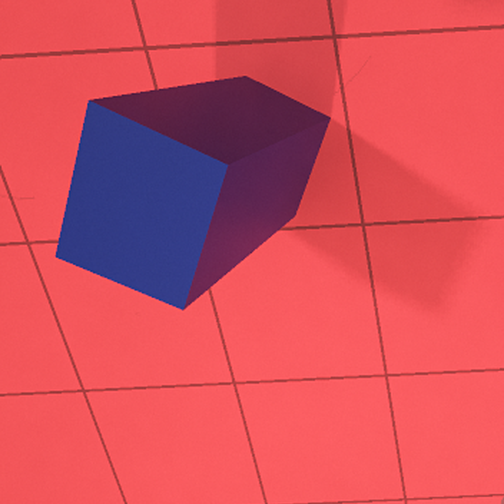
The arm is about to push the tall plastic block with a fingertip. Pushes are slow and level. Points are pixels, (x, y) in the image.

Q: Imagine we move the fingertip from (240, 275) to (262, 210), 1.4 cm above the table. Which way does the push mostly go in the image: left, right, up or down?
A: up

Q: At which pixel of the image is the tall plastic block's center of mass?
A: (219, 173)

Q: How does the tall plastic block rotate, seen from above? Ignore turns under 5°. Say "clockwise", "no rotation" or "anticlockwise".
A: anticlockwise
